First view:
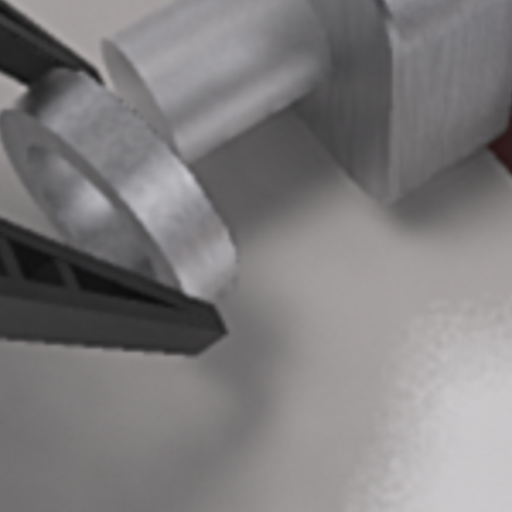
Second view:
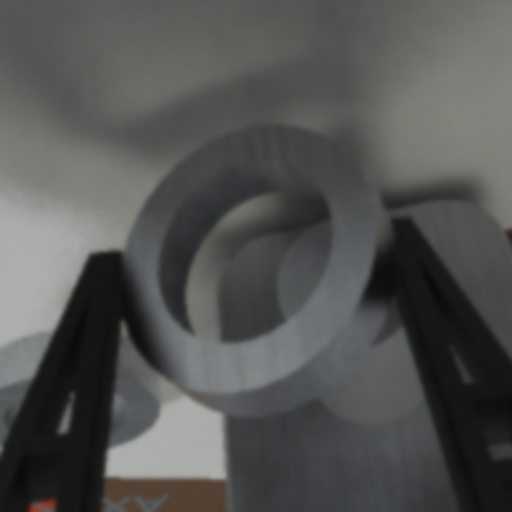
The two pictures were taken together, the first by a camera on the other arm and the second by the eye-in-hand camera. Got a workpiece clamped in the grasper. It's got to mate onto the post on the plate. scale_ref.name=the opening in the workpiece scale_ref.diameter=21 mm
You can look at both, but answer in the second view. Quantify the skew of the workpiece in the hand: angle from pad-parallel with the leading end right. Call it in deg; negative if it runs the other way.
21
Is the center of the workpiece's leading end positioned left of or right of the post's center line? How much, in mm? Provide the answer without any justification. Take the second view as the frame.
8.4 mm left
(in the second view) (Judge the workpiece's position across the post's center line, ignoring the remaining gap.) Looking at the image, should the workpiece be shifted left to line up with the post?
No
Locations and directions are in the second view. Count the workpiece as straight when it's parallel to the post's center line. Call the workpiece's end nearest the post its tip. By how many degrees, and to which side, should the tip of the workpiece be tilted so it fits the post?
12° to the left
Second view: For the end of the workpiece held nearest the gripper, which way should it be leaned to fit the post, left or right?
right
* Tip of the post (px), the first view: [140, 104]
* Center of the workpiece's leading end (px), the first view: [140, 179]
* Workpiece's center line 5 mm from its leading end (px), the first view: [107, 208]
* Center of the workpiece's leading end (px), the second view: [269, 275]
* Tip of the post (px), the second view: [347, 280]
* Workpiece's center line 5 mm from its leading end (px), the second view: [251, 256]
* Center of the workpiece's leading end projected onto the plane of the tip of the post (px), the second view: [277, 297]
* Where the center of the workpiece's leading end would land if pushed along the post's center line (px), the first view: [179, 155]
